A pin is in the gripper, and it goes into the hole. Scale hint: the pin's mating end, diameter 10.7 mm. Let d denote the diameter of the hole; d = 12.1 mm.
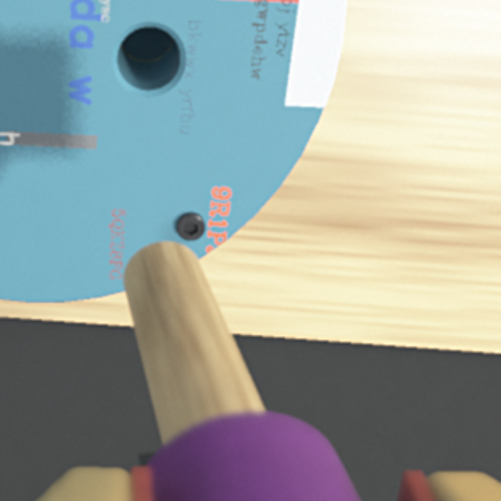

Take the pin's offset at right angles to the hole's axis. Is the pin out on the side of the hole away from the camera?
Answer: Yes

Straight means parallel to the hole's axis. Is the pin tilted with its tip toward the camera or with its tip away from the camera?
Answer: It's tilted 1.6° with its tip toward the camera.

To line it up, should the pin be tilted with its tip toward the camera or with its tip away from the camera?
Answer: Tilt it 1.6° with its tip away from the camera.

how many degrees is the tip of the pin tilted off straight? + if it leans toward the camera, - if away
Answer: +1.6°

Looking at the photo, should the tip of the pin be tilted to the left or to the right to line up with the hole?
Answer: To the right.

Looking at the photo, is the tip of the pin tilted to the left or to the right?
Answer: To the left.

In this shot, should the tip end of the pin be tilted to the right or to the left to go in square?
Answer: It should be tilted to the right.
